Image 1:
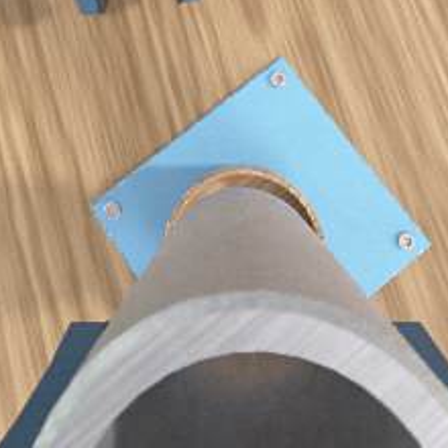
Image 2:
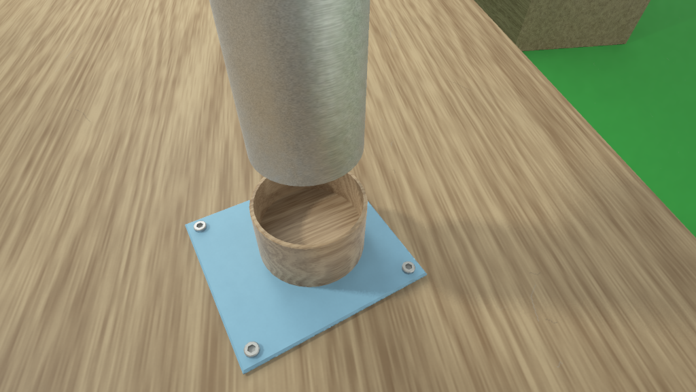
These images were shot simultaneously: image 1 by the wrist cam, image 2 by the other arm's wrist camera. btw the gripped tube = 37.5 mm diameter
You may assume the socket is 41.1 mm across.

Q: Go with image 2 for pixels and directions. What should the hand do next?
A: It's lined up and straight, so push it straight in.
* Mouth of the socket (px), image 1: (243, 253)
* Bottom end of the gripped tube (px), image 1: (241, 272)
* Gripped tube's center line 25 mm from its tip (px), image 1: (242, 297)
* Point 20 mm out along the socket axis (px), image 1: (243, 267)
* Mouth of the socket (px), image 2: (308, 199)
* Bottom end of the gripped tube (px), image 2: (306, 144)
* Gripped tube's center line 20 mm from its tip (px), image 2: (300, 90)
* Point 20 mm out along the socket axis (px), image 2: (306, 160)
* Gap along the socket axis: 27.1 mm
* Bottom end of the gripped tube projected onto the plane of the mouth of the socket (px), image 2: (310, 200)
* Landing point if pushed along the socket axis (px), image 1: (242, 253)
